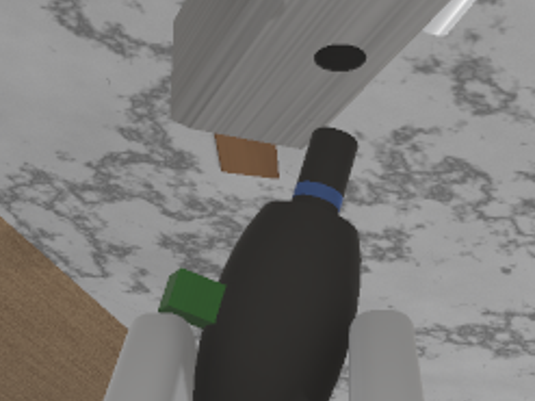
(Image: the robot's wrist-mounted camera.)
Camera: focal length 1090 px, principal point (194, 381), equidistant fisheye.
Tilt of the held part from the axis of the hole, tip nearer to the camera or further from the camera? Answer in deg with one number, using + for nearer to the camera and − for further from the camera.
1

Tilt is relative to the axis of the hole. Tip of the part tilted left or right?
Right

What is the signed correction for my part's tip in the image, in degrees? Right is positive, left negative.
-16°

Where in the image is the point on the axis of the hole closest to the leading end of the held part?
(343, 143)

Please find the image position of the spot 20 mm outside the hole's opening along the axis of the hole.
(345, 236)

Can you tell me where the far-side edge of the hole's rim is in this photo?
(340, 70)

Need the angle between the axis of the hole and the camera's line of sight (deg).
58 deg

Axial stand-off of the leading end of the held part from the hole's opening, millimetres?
10.0 mm

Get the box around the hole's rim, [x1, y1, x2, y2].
[315, 45, 364, 70]

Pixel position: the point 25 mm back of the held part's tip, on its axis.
(263, 377)

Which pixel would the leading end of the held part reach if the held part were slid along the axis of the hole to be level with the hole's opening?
(332, 52)

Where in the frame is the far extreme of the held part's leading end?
(336, 149)

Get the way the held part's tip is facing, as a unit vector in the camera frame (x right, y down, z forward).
[0.30, -0.93, 0.19]

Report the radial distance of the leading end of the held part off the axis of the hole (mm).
1.4 mm
